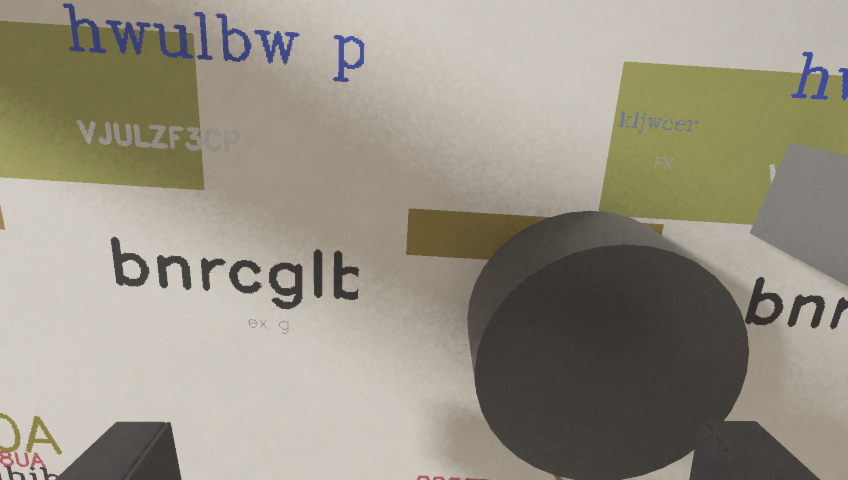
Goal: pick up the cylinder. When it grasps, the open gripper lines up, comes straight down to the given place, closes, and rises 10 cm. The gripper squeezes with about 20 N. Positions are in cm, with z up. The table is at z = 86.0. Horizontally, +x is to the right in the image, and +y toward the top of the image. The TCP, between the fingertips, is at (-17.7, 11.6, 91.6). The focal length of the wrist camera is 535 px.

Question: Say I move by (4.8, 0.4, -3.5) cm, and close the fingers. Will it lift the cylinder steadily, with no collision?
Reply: Yes
